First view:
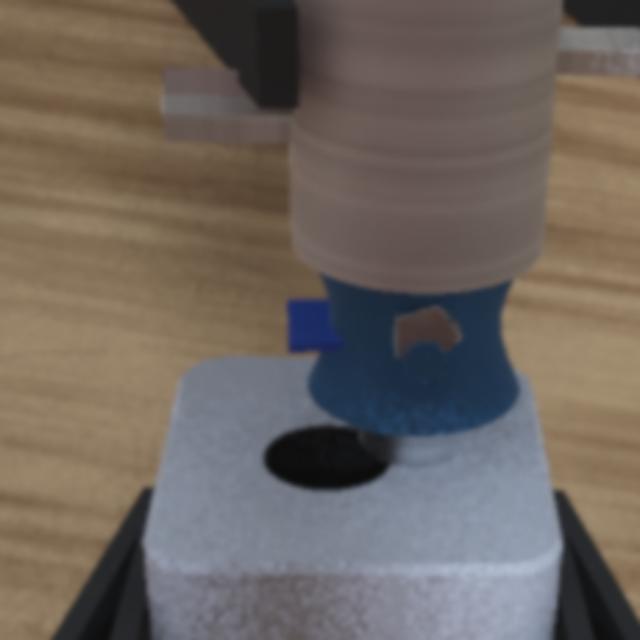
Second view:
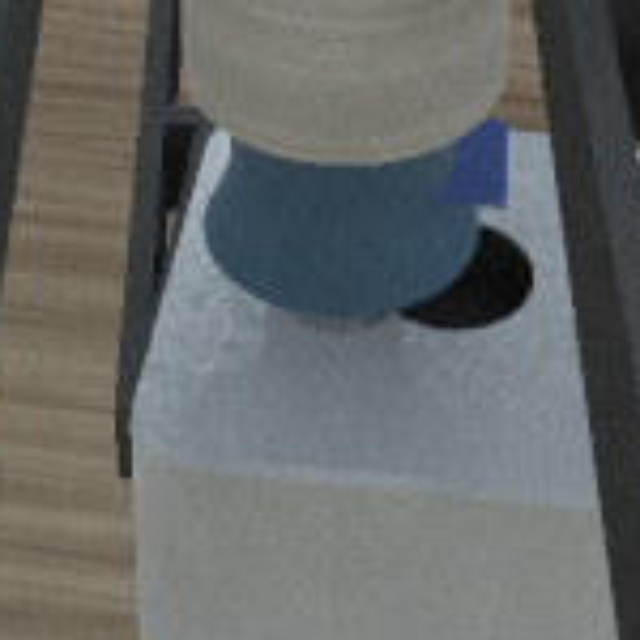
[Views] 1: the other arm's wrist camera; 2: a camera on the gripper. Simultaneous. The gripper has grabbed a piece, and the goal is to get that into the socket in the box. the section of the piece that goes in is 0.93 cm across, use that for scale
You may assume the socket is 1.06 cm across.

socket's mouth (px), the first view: [327, 456]
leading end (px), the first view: [412, 441]
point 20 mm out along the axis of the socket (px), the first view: [326, 237]
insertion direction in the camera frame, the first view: [-0.04, 0.83, 0.55]
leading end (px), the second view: [340, 286]
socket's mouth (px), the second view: [452, 272]
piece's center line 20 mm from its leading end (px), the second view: [345, 45]
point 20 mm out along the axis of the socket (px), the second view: [464, 33]
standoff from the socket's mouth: 0 mm
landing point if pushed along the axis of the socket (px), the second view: [340, 288]
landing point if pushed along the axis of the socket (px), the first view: [412, 442]
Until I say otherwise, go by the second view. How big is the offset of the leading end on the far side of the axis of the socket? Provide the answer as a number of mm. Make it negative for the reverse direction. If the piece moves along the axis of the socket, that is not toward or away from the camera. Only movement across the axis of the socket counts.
-2
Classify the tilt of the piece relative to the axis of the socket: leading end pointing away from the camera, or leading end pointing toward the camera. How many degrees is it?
0 deg
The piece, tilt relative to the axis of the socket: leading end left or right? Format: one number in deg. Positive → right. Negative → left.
0
